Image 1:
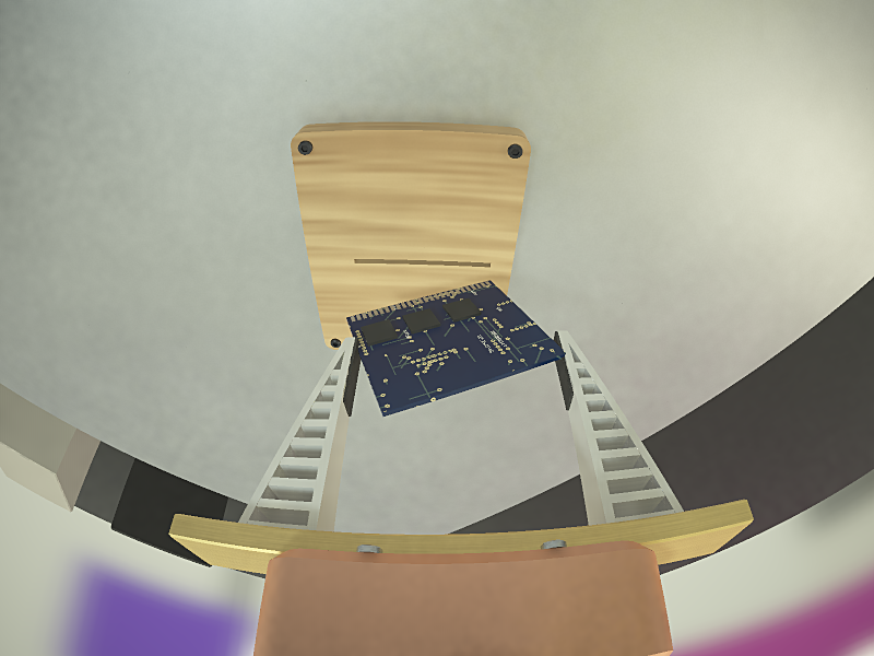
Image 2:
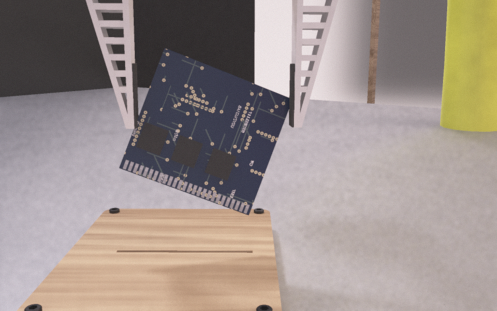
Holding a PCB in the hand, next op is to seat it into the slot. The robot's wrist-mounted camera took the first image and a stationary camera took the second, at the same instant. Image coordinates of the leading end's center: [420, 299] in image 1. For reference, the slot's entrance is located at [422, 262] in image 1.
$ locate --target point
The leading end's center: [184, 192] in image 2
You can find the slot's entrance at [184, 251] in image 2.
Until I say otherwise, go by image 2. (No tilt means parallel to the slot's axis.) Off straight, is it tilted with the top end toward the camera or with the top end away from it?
Top away
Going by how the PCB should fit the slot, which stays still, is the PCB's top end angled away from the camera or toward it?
The top end is angled 9.8 degrees away from the camera.
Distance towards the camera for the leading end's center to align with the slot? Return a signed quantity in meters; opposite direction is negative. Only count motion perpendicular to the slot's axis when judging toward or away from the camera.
0.0014
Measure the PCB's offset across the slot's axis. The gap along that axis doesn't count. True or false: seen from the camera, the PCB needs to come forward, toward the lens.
True
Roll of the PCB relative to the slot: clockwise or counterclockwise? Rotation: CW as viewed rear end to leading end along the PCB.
counterclockwise
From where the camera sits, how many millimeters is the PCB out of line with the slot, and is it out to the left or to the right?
0.7 mm, to the right
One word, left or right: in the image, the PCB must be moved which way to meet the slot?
left
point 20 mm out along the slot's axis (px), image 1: [420, 294]
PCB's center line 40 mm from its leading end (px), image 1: [466, 364]
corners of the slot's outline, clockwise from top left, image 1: [354, 258], [490, 263], [489, 267], [355, 263]
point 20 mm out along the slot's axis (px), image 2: [183, 203]
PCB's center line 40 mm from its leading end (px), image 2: [221, 96]
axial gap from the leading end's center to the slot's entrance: 0.0242 m
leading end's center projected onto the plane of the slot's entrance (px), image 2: [186, 250]
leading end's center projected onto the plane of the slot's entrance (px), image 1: [423, 259]
